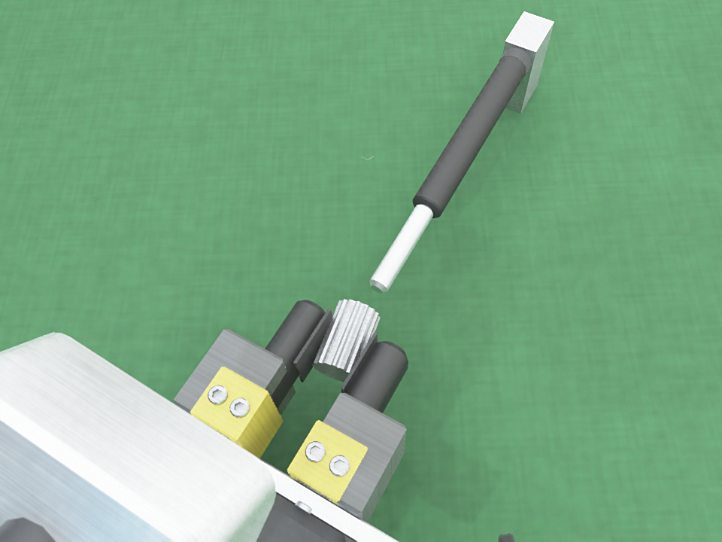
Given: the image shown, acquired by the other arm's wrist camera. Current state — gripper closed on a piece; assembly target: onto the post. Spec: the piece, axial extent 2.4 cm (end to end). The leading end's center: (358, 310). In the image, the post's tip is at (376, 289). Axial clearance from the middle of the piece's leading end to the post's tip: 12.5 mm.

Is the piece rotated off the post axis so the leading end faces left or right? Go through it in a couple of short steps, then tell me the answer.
Leading end at (358, 310)
20 mm back along its center line: (338, 362)
If it were straight, that would be at (329, 359)
The difference has a component of 10.0 px right
At about 3.01 px/mm, that's 10.0 / 3.01 = 3.3 mm
Its tail end leans asin(3.3 / 20) = 9° that way, so its leading end points left
=> left

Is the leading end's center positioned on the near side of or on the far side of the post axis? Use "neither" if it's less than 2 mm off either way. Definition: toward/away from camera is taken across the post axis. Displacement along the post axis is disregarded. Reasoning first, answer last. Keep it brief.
Leading end at (358, 310), post at (376, 289)
Gap along the axis ≈ 12.5 mm
Pushed straight on, it lands at (376, 282)
Its miss has a component of 6.2 px to the near side
Scale that way ≈ 1.05 px/mm
Offset = 6.2 / 1.05 = 5.9 mm
=> near side

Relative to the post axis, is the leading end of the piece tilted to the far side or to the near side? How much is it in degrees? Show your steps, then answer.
Leading end at (358, 310)
20 mm back along its center line: (338, 362)
If it were straight, that would be at (329, 359)
The difference has a component of 0.8 px to the near side
At about 0.75 px/mm, that's 0.8 / 0.75 = 1.1 mm
Its tail end leans asin(1.1 / 20) = 3° that way, so its leading end points to the far side
=> far side, 3°
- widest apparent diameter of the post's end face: 13 px
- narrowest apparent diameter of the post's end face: 5 px
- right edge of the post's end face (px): (381, 292)
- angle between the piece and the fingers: 10°
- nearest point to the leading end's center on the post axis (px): (359, 317)
